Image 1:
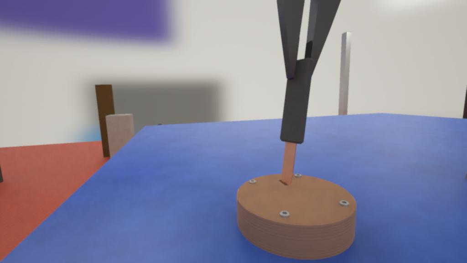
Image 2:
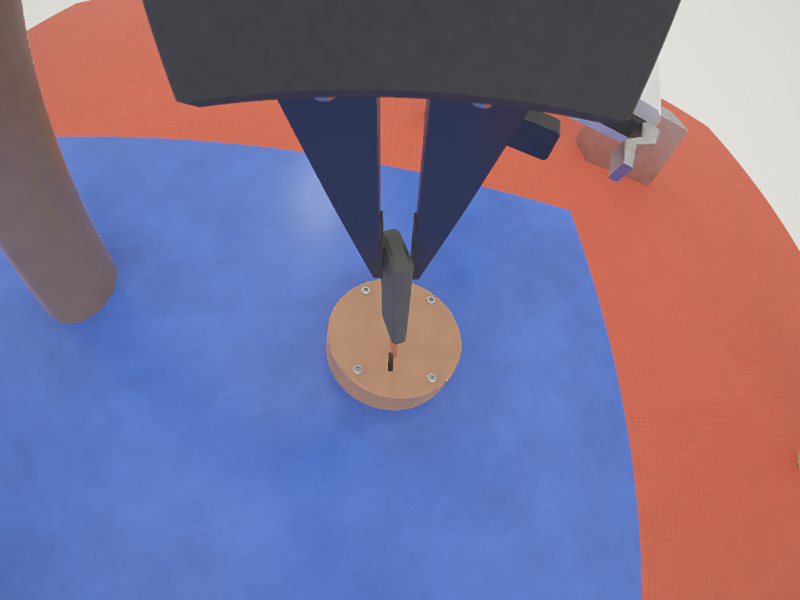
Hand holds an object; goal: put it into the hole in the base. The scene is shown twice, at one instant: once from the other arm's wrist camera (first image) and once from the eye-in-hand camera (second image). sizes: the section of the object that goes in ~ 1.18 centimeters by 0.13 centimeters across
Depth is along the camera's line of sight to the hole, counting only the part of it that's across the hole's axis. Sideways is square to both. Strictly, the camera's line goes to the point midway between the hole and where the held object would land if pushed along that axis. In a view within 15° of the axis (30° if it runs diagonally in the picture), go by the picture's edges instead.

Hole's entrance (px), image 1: (283, 182)
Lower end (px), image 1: (286, 182)
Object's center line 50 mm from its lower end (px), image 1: (292, 127)
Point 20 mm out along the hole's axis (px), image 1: (283, 161)
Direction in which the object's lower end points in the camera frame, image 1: [-0.11, 0.99, 0.02]
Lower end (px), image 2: (392, 351)
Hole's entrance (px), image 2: (390, 361)
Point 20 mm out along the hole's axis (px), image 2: (396, 348)
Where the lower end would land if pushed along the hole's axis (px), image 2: (392, 353)
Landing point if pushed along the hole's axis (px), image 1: (286, 185)

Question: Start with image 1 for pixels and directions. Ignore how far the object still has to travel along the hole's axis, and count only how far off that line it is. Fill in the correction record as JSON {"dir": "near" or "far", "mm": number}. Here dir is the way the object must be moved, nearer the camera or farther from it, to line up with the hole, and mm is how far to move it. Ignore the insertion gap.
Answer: {"dir": "far", "mm": 5.9}

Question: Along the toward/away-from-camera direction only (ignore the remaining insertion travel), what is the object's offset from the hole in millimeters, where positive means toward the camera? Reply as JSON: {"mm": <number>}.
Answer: {"mm": 5.9}

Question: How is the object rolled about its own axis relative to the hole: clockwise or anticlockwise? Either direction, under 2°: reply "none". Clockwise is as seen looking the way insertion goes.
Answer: Anticlockwise

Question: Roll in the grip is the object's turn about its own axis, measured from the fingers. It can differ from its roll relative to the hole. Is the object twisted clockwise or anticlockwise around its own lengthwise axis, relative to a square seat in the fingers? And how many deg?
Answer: Anticlockwise, 20°

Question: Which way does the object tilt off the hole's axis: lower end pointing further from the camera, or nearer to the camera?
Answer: Nearer

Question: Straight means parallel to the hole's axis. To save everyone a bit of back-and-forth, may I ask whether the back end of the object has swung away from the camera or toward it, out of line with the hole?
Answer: Away

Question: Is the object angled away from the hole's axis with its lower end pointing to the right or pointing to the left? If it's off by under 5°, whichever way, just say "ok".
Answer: Left
